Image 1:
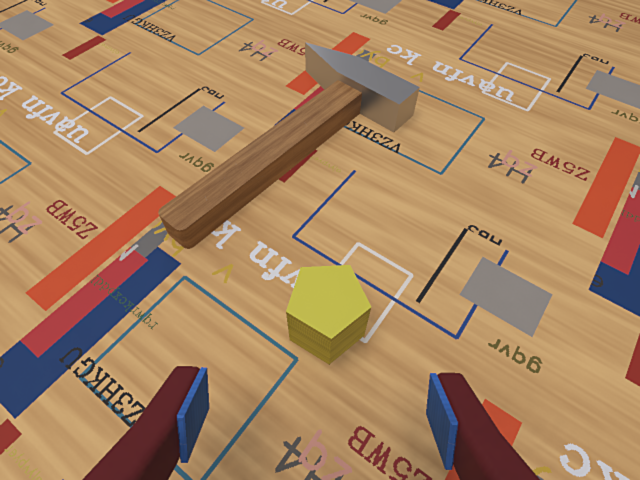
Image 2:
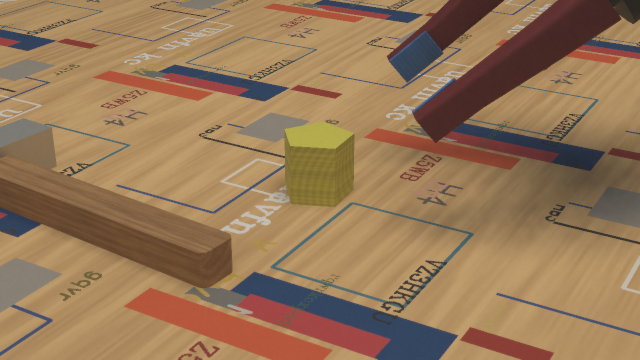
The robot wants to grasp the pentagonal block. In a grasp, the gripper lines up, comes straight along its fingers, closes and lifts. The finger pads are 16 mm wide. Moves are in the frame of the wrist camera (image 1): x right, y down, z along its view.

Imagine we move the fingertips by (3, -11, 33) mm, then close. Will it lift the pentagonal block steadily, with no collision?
No.

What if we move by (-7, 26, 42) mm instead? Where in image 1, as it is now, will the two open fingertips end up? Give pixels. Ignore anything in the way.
(217, 413) and (387, 417)

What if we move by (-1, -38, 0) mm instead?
(205, 276) and (424, 282)

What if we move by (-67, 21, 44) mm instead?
(83, 402) and (252, 406)

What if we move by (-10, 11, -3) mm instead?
(177, 424) and (400, 429)

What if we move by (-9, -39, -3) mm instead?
(180, 276) and (402, 281)
